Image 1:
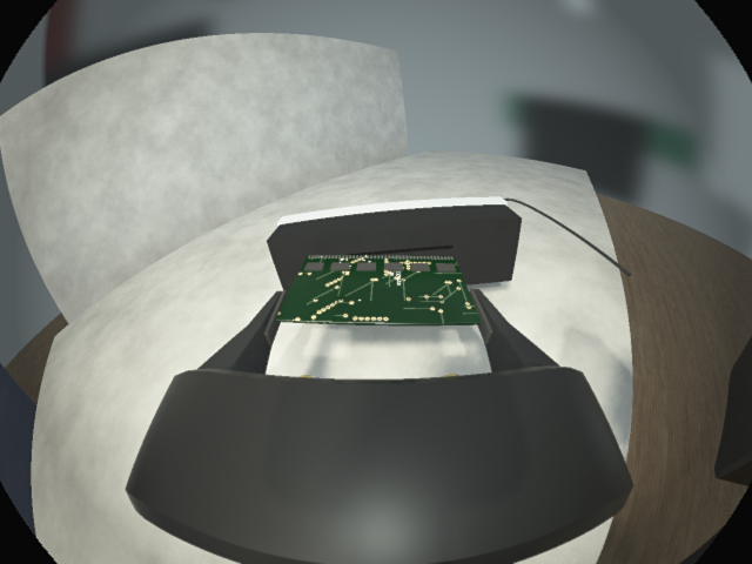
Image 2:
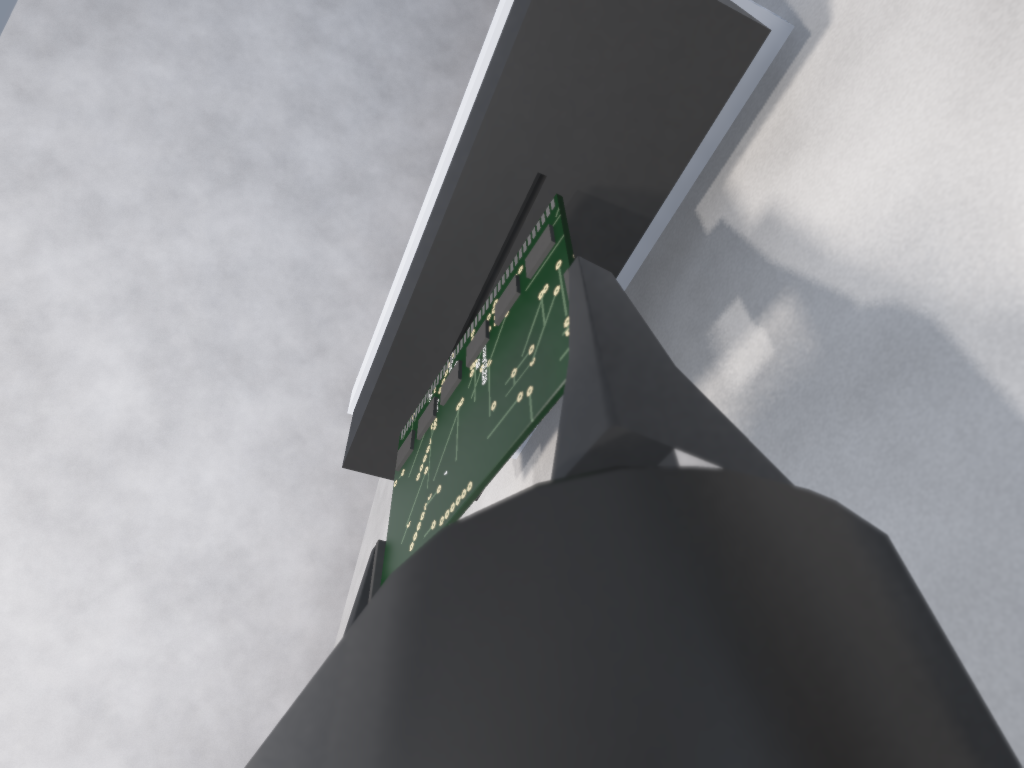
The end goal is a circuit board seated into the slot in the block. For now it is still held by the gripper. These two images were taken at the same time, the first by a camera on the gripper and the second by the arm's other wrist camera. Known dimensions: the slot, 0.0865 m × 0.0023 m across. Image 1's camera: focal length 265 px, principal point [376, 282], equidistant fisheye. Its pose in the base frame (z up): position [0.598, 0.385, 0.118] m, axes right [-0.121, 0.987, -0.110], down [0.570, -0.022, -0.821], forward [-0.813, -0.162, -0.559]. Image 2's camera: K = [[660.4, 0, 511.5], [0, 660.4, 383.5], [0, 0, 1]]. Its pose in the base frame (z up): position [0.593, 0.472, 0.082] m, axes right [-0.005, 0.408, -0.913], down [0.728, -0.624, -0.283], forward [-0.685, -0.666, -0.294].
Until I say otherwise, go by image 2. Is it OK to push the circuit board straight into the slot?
No. Roll the circuit board 6° counterclockwise, as seen from its back end. Then slide it straight in.
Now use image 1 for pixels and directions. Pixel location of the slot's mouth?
[380, 252]
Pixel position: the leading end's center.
[380, 256]
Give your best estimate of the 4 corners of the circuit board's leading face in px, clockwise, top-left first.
[310, 255], [450, 256], [450, 258], [310, 257]
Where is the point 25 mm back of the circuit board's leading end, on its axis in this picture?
[379, 281]
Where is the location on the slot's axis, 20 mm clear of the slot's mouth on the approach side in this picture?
[380, 270]
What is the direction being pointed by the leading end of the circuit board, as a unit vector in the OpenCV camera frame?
[0.04, -0.57, 0.82]
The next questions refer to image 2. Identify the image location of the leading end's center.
[469, 331]
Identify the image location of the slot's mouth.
[470, 321]
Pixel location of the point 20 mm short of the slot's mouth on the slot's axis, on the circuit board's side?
[470, 369]
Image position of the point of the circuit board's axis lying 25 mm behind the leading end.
[467, 398]
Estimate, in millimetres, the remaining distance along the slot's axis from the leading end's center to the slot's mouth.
4.8 mm
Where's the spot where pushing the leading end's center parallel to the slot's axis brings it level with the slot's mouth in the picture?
[469, 320]
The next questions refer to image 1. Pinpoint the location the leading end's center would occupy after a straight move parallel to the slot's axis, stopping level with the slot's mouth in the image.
[380, 252]
